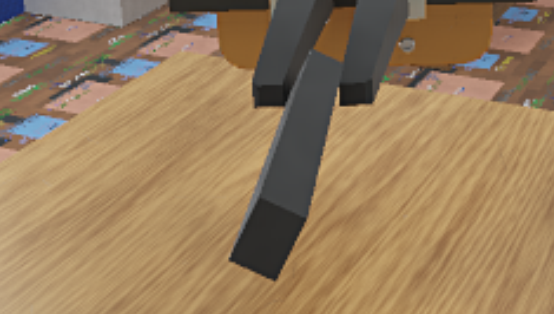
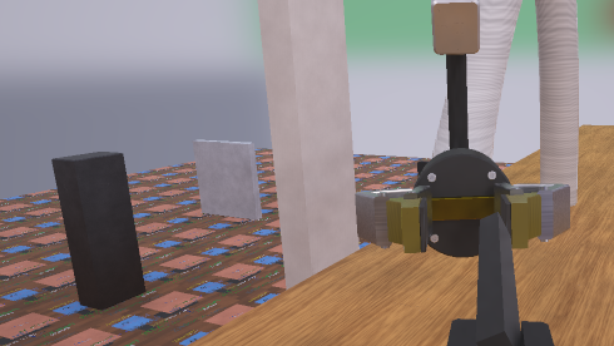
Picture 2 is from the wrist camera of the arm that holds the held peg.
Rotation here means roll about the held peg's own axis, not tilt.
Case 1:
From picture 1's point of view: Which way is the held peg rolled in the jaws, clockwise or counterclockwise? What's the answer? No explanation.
clockwise

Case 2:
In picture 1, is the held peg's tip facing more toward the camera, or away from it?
toward

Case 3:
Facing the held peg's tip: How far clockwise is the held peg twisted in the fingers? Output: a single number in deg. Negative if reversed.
28
